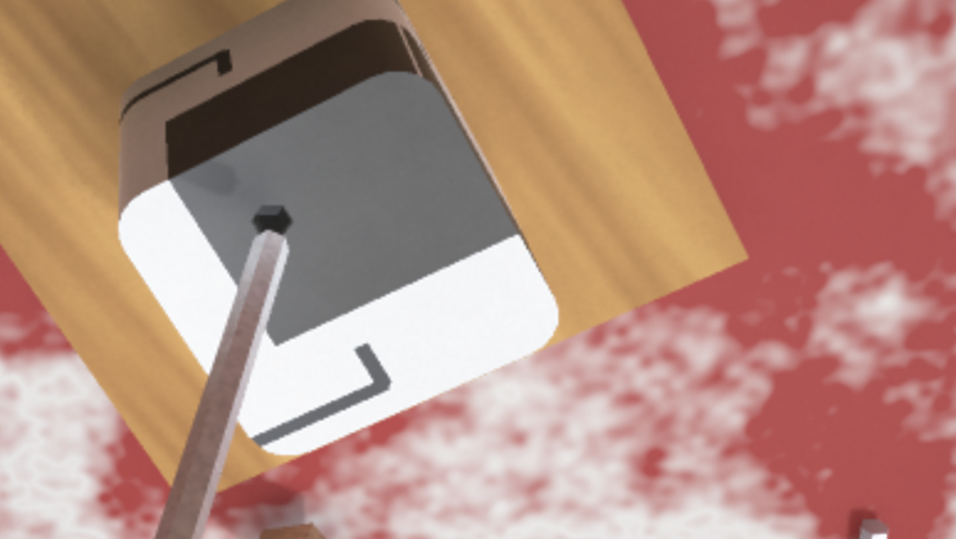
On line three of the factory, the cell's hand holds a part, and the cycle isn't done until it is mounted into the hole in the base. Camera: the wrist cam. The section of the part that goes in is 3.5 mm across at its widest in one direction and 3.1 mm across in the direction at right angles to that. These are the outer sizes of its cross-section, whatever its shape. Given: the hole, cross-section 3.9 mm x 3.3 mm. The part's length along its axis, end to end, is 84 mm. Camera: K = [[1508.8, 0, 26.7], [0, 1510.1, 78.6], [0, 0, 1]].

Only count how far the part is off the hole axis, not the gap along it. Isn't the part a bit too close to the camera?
Yes

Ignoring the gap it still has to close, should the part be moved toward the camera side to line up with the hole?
No

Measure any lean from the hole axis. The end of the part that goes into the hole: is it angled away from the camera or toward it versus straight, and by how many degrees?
Toward the camera, 7°

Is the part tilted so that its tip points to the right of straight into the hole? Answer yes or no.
yes

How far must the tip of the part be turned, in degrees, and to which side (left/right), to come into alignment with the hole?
17 degrees, left

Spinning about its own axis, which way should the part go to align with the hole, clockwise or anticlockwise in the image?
It should go anticlockwise.
